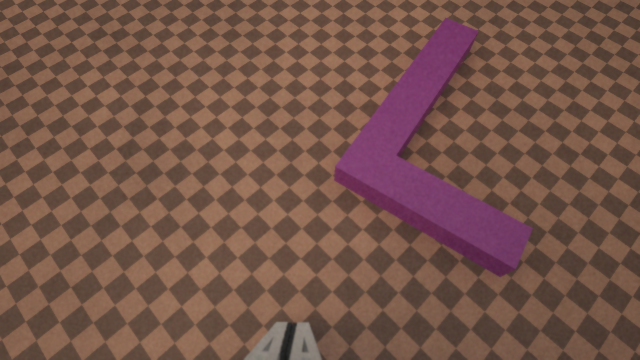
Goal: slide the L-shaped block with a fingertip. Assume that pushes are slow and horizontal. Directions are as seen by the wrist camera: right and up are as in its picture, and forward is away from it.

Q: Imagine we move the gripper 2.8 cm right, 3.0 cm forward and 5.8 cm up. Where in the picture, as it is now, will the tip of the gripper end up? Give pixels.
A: (365, 161)

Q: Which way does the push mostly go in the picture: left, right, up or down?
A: up

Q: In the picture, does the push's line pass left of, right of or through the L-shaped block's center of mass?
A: Left of it

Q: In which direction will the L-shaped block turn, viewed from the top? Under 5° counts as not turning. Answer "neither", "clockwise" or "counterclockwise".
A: clockwise

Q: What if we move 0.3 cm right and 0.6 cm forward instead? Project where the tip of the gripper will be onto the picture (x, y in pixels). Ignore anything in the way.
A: (302, 327)

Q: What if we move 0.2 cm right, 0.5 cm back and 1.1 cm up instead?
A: (295, 308)
